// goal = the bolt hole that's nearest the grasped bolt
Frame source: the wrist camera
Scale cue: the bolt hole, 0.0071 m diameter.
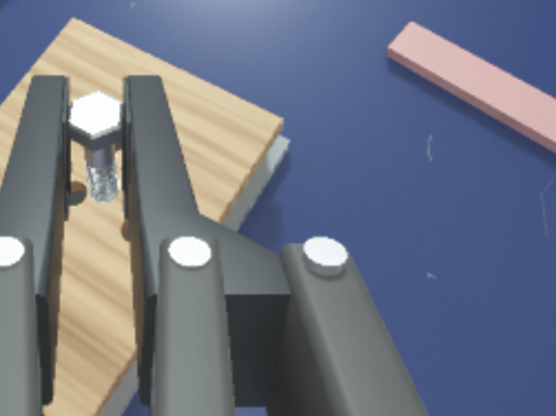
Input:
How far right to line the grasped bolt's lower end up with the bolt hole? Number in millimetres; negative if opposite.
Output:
+3.4
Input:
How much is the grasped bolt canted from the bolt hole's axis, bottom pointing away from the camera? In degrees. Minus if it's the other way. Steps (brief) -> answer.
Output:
Bottom at (104, 191)
20 mm back along its center line: (97, 129)
If it were straight, that would be at (86, 147)
The difference has a component of 14.3 px farther from the camera
At about 4.97 px/mm, that's 14.3 / 4.97 = 2.9 mm
Its top leans asin(2.9 / 20) = 8° that way, so its bottom points closer to the camera
So: -8
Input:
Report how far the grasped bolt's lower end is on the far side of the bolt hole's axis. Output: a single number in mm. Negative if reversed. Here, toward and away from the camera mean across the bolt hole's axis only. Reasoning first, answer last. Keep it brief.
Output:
Bottom at (104, 191), bolt hole at (134, 230)
Gap along the axis ≈ 37.2 mm
Pushed straight in, it lands at (126, 248)
Its miss has a component of 14.8 px closer to the camera
Scale that way ≈ 3.82 px/mm
Offset = 14.8 / 3.82 = 3.9 mm
So: -3.9
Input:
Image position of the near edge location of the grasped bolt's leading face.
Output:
(108, 202)
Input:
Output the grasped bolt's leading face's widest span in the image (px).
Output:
29
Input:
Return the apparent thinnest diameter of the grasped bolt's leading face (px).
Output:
24
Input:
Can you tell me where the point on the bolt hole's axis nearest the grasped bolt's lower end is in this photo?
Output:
(114, 168)
